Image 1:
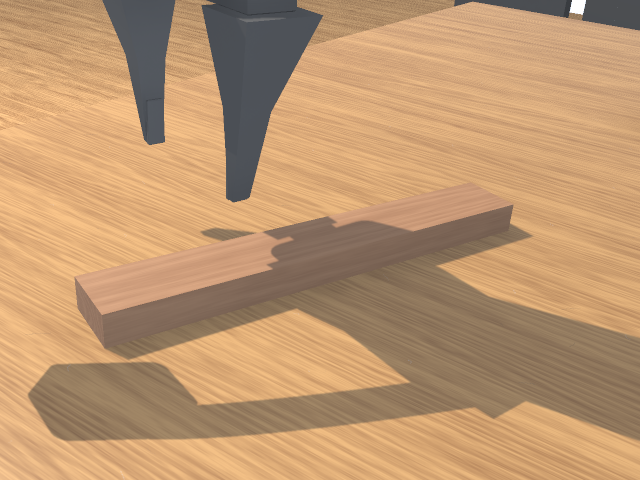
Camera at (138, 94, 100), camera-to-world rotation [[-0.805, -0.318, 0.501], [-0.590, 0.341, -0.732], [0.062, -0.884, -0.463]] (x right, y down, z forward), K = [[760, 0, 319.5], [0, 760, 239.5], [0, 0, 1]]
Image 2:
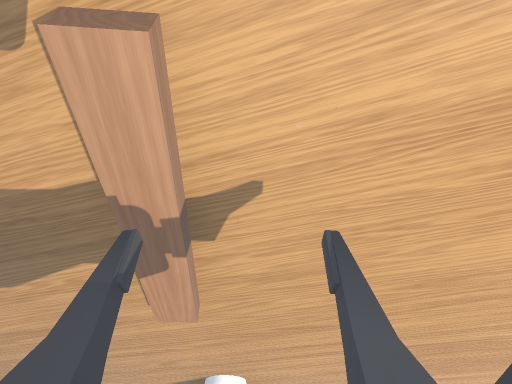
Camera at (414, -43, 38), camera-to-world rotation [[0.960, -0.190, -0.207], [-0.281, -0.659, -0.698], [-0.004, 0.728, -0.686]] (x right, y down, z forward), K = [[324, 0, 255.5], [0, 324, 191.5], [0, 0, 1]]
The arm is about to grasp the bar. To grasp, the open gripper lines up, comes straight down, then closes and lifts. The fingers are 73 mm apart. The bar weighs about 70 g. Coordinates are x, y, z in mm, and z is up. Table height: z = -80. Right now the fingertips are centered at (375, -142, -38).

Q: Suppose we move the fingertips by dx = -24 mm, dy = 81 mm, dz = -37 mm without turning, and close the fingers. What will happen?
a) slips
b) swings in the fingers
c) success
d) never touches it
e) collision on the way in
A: c

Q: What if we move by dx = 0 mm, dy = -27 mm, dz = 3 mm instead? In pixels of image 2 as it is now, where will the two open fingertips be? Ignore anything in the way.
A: (170, 274) and (331, 274)

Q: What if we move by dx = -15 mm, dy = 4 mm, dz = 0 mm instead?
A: (101, 235) and (283, 236)

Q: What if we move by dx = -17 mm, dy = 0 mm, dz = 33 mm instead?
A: (71, 323) and (284, 324)
